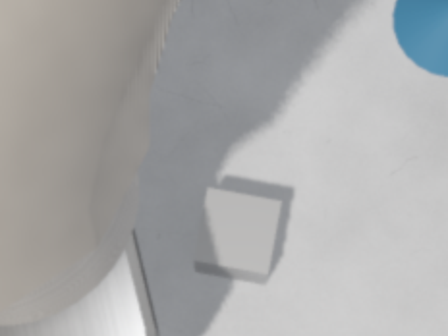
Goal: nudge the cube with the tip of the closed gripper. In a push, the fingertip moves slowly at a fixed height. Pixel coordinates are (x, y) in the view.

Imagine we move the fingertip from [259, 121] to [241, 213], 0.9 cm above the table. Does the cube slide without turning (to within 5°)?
Yes.
